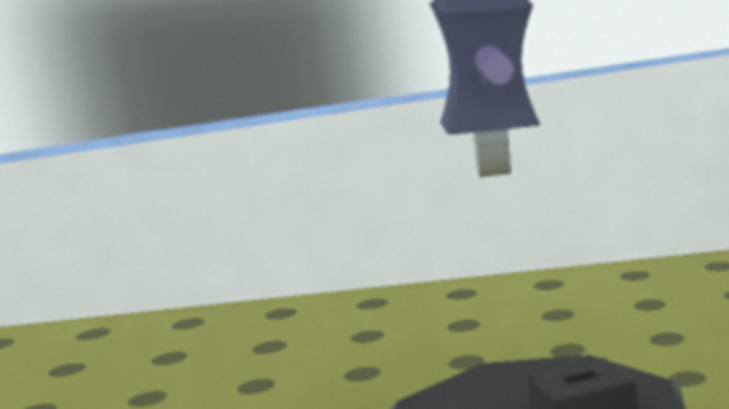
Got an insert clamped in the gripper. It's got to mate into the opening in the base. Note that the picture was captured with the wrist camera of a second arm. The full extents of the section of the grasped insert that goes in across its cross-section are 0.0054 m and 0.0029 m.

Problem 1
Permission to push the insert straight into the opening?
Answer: Not yet. Swing the insert's back end 4° further from the camera, pivoting on its bottom. Twist it 9° anticlockwise, as seen from its back end. Move the insert 11.6 mm to the right and 2.5 mm nearer to the camera. Then guide it straight in.
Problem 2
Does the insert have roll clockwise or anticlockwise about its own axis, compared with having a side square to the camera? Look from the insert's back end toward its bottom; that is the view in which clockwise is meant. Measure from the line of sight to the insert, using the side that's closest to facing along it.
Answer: Anticlockwise
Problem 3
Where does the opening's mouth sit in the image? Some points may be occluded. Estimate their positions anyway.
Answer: (580, 377)
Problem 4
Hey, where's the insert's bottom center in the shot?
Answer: (493, 173)
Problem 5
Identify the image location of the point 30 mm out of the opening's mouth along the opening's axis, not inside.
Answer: (567, 213)
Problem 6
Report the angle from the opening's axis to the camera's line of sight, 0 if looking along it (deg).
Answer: 66°
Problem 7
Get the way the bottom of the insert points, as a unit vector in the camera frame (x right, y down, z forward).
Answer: [0.02, 0.90, 0.43]
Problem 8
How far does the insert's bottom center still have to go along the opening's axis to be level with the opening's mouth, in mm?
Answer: 37.2 mm
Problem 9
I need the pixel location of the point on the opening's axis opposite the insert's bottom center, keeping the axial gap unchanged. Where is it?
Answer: (564, 171)
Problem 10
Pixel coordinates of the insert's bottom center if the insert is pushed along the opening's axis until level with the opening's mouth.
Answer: (515, 377)
